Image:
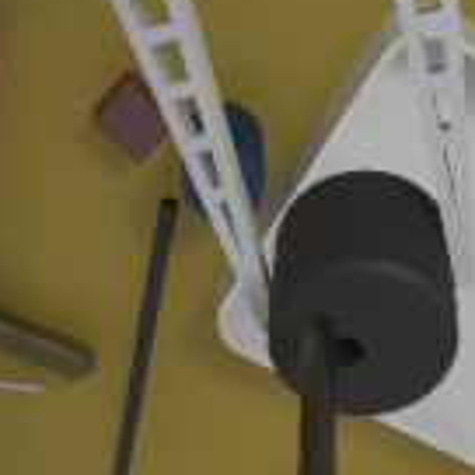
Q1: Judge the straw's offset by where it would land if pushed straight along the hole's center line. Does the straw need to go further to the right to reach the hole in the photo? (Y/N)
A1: Y
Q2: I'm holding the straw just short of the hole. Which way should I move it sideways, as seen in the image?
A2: Right.
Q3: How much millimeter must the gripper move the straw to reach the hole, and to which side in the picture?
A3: 5.1 mm to the right
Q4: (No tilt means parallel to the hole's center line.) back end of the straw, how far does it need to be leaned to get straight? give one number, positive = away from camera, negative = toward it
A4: +14°
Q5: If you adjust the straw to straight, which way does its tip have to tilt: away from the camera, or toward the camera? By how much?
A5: Toward the camera, 14 degrees
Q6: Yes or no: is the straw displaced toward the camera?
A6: Yes
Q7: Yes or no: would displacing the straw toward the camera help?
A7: No
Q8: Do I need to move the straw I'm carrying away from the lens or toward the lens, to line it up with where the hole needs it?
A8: I need to move it away from the lens.
